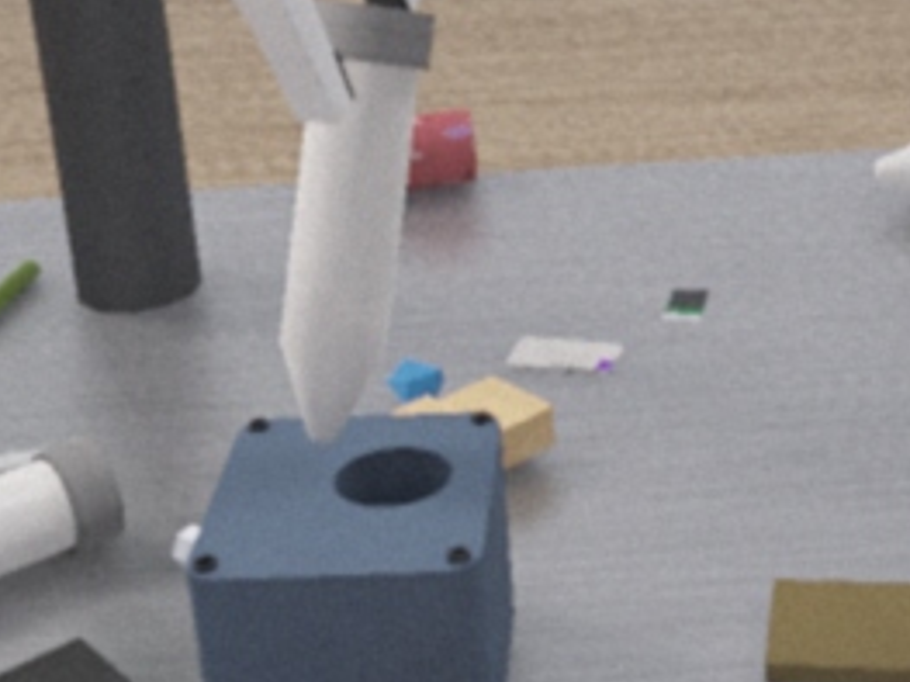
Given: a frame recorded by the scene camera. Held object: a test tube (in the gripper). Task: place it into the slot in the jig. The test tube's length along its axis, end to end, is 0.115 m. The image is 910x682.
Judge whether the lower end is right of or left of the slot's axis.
Left
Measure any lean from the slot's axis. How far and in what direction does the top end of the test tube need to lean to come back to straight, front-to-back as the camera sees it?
18° toward the camera
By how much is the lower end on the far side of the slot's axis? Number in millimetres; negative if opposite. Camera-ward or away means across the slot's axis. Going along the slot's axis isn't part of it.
9.5
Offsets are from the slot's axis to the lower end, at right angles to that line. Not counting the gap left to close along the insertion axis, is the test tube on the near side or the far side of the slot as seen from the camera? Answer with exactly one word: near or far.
far
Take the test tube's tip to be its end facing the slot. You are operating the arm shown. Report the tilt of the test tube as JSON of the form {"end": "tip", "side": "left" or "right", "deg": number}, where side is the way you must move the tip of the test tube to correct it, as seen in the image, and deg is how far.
{"end": "tip", "side": "right", "deg": 12}
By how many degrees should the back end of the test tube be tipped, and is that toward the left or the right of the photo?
12°, toward the left.
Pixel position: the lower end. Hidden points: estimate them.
[322, 439]
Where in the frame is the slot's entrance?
[393, 476]
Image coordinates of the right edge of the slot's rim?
[452, 468]
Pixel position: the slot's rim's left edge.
[333, 484]
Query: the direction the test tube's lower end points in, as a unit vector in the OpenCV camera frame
[-0.12, 0.99, 0.02]
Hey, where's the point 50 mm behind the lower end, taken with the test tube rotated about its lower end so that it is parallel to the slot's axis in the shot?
[303, 267]
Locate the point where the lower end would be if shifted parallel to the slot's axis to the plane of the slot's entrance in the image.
[325, 467]
